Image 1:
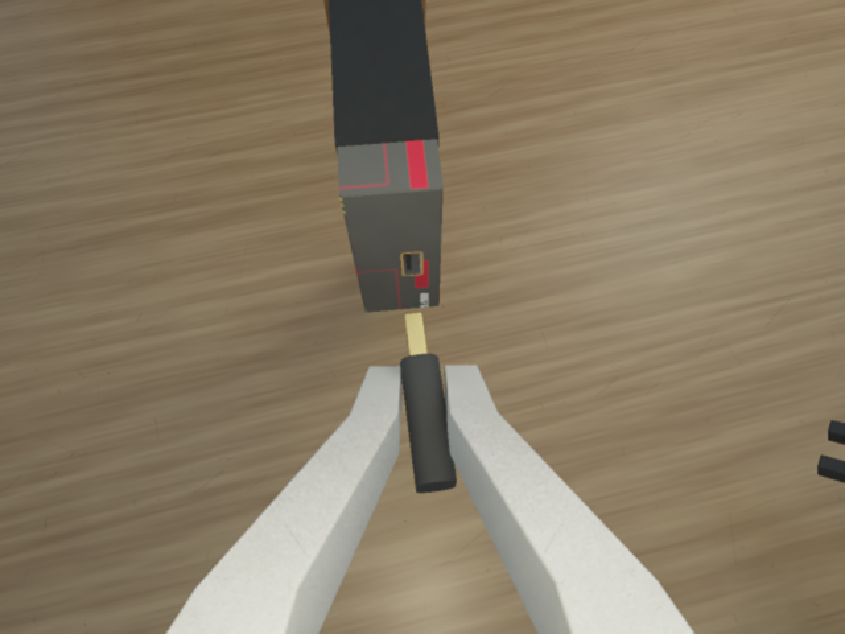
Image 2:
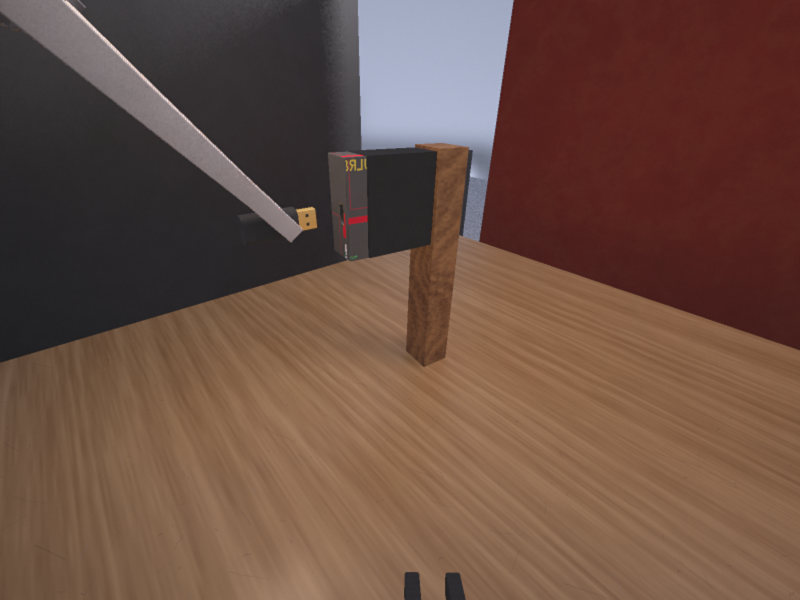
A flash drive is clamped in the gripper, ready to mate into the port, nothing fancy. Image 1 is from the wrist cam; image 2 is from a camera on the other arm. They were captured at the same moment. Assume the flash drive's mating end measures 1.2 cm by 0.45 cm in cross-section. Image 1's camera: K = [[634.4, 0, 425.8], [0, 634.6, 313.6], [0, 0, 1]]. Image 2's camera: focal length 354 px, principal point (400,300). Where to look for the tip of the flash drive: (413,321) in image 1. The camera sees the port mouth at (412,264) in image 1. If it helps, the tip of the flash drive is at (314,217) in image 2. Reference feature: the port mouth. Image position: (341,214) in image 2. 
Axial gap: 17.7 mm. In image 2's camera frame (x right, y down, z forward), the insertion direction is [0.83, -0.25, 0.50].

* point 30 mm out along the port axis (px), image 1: (421,364)
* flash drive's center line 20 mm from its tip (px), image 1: (423,393)
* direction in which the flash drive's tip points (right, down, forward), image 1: [-0.13, -0.91, 0.39]
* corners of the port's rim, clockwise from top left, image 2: (339,203), (343,205), (344,224), (340,222)
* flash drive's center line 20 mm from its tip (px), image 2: (283,223)
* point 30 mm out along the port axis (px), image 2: (296,221)
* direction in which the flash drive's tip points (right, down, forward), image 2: [0.81, -0.29, 0.51]
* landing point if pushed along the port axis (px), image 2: (341,213)
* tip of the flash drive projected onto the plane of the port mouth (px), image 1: (408,264)
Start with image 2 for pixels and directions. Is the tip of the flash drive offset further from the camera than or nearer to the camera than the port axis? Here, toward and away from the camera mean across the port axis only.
further
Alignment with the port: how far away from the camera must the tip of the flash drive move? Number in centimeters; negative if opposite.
-0.1
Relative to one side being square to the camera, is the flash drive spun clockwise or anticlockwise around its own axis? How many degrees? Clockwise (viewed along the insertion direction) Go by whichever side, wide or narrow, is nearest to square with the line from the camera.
18° clockwise
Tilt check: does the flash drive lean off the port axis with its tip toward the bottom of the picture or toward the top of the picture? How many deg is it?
2° up
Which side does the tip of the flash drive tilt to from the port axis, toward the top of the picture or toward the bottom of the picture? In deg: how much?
2° up
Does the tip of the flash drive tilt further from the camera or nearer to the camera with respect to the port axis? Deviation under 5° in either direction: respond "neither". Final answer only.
neither
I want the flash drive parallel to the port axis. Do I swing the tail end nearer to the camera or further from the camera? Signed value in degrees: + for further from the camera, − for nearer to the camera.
2
